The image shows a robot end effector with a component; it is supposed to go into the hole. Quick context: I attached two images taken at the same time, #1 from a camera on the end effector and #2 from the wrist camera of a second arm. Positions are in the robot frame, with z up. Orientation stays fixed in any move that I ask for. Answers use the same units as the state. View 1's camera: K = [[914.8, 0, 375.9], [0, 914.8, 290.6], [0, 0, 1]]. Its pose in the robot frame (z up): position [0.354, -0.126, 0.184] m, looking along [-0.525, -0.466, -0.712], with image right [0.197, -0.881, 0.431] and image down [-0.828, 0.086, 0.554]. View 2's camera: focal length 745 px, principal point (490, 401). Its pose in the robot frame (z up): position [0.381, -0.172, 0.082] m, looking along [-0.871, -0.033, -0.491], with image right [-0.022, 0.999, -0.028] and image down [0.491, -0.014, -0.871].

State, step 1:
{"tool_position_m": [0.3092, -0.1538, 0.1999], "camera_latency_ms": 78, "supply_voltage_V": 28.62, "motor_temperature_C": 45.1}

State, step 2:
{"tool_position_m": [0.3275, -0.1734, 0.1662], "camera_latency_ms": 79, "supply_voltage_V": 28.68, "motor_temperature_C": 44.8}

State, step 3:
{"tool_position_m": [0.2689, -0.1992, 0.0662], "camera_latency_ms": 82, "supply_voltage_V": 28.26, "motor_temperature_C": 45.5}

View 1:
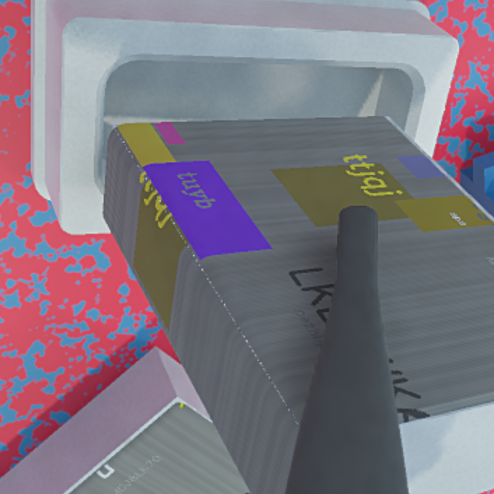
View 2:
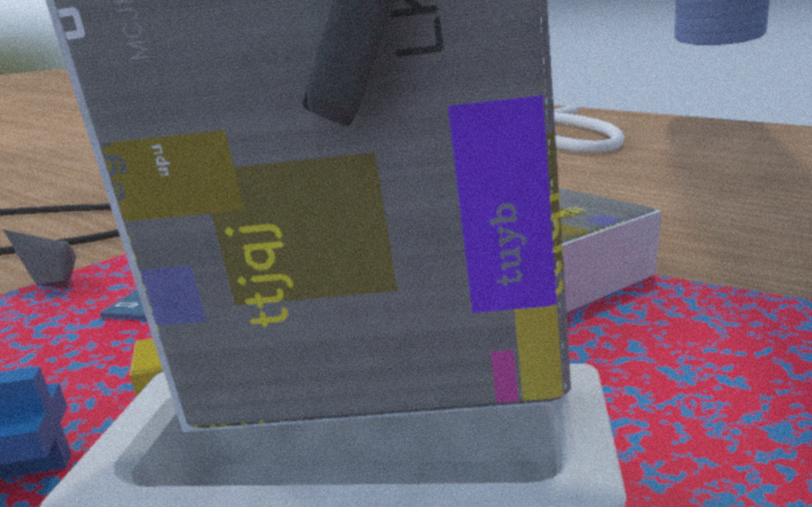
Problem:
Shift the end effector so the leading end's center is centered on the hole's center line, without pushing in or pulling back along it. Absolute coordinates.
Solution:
[0.2743, -0.2038, 0.0662]
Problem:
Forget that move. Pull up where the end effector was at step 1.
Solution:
[0.3092, -0.1538, 0.1999]
